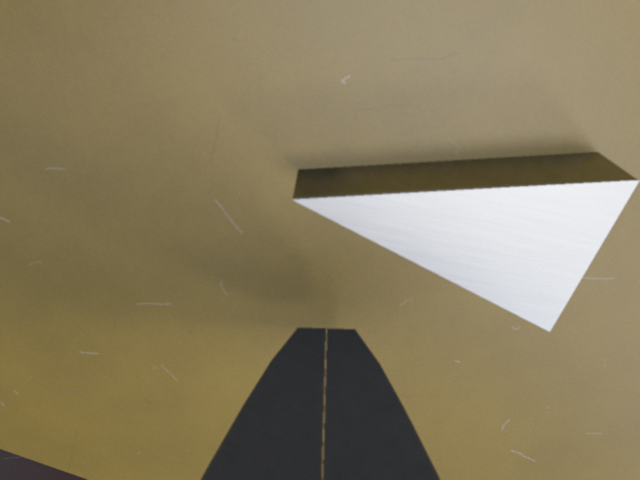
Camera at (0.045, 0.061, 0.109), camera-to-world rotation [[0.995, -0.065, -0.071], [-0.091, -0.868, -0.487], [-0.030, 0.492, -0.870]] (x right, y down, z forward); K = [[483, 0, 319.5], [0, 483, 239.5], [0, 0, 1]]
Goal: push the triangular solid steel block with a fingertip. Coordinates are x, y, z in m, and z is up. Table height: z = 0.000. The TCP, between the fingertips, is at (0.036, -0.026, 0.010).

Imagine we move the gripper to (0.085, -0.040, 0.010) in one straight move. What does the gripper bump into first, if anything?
Nothing
